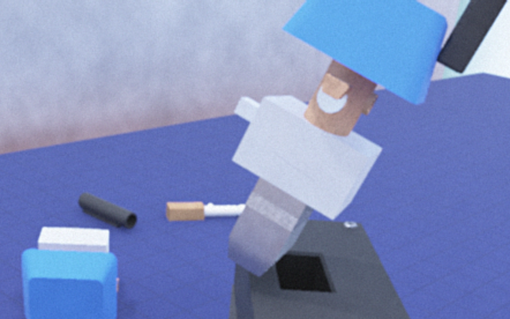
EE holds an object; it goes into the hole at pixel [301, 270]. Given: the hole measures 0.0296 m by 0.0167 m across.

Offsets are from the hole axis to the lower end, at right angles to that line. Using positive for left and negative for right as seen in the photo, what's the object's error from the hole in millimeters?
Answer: +16.4 mm
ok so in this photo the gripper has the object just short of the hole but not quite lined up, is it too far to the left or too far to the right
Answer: too far to the left
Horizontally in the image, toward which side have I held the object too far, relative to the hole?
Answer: The left.
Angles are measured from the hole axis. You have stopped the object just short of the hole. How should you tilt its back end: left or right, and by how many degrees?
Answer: Left, 21°
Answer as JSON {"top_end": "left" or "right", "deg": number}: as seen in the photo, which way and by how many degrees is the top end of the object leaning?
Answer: {"top_end": "right", "deg": 21}
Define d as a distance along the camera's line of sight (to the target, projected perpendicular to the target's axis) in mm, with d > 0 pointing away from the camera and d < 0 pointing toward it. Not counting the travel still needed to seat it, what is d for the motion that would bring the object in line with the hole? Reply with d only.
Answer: 7.9
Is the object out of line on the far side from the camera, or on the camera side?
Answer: On the camera side, 7.9 mm.
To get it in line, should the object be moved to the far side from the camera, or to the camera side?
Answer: To the far side from the camera, 7.9 mm.
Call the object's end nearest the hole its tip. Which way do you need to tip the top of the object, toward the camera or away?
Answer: toward
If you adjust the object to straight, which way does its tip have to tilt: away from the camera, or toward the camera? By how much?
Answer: Away from the camera, 5 degrees
